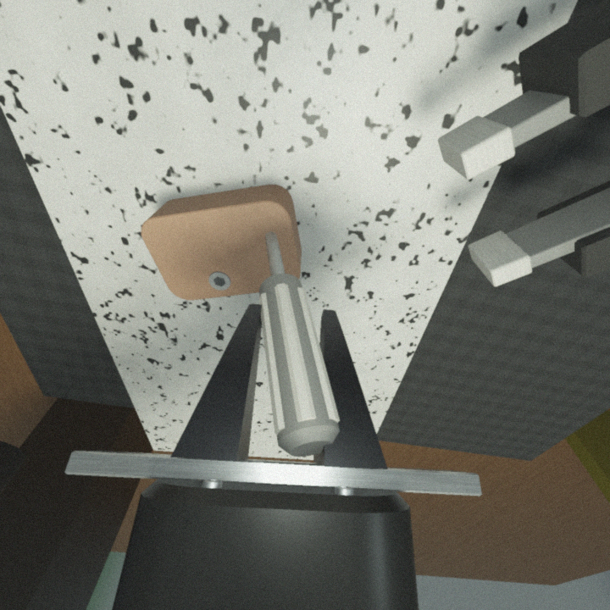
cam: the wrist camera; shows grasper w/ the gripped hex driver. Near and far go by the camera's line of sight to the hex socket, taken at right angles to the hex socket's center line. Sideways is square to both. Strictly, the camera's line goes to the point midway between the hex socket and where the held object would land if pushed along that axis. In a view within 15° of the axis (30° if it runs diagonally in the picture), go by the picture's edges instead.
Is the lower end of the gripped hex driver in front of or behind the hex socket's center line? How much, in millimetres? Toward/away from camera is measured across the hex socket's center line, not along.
41 mm in front

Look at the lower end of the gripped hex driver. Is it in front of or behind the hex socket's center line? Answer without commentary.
In front

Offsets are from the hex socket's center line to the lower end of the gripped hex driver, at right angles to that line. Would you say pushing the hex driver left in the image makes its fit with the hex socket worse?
No

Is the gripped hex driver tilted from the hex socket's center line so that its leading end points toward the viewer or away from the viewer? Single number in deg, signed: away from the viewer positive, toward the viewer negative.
-4.4

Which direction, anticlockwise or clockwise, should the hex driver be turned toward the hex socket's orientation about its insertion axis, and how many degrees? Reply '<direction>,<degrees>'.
anticlockwise,13.5

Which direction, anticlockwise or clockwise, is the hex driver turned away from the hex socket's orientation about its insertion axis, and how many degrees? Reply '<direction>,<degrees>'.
clockwise,13.5

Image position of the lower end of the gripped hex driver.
(270, 235)

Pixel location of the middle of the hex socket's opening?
(219, 281)

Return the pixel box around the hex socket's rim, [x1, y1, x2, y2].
[213, 276, 225, 286]

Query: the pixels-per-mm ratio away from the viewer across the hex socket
1.4

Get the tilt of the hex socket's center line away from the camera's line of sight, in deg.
37.1

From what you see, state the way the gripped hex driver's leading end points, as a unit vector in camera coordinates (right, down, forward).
[-0.19, -0.73, 0.66]

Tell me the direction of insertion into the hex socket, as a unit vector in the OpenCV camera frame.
[0.02, -0.62, 0.79]

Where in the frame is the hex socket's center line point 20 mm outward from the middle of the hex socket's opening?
(210, 302)

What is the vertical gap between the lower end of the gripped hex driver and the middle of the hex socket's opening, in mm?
2
